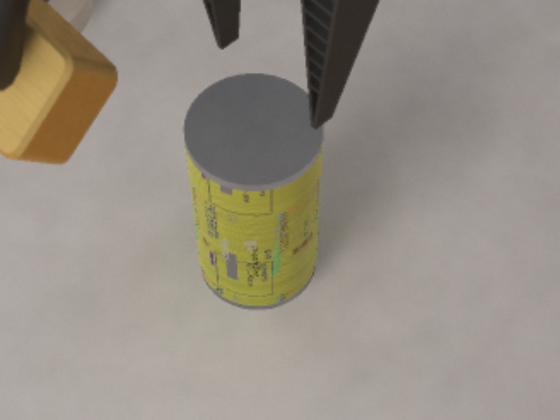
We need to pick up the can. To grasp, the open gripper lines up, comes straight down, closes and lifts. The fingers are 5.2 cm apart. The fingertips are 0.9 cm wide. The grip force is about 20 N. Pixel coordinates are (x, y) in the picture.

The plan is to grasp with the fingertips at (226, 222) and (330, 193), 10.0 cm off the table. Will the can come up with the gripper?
No.
